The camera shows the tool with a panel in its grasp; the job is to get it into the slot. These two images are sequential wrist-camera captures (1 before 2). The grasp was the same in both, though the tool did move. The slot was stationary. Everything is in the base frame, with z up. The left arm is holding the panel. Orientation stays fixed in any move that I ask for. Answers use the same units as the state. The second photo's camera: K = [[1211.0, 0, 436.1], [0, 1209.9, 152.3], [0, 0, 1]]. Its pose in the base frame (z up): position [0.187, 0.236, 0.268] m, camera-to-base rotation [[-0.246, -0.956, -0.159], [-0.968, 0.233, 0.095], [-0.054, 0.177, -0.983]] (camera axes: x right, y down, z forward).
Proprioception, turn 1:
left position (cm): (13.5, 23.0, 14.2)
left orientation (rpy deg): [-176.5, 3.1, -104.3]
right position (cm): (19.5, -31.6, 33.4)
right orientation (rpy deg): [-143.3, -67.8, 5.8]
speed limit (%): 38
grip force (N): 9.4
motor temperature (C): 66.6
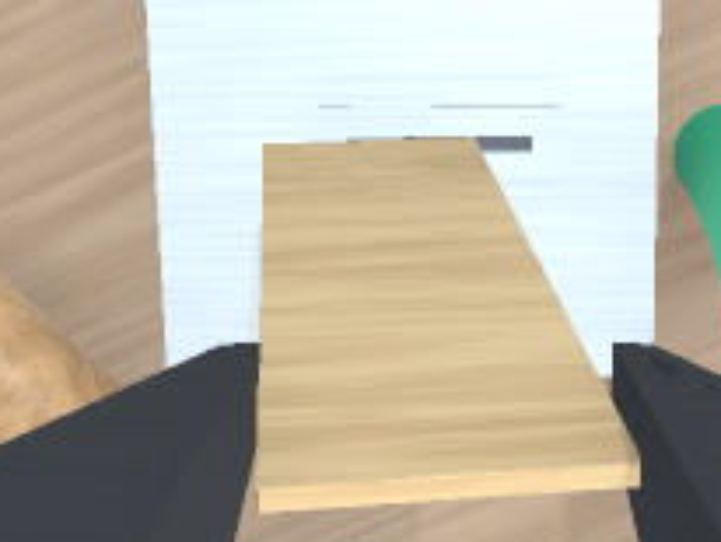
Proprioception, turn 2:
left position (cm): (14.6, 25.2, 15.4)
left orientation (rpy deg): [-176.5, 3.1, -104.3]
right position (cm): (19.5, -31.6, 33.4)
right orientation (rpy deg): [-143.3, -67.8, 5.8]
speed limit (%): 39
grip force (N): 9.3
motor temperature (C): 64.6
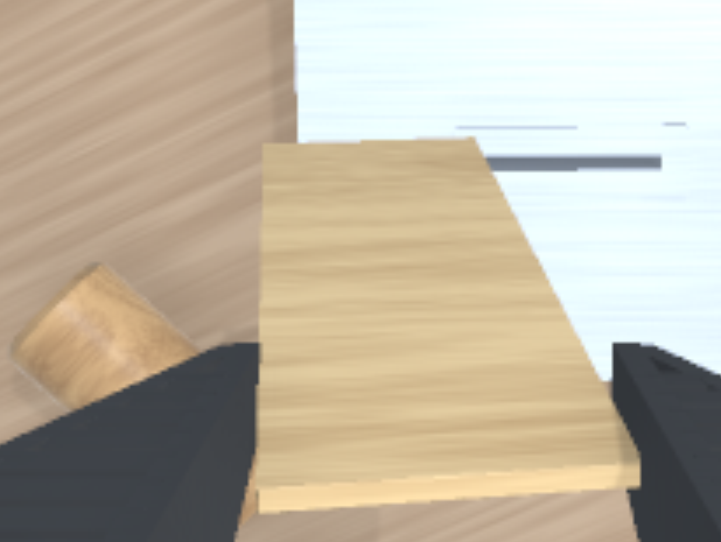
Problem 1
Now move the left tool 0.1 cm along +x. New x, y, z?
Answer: (14.7, 25.2, 15.4)
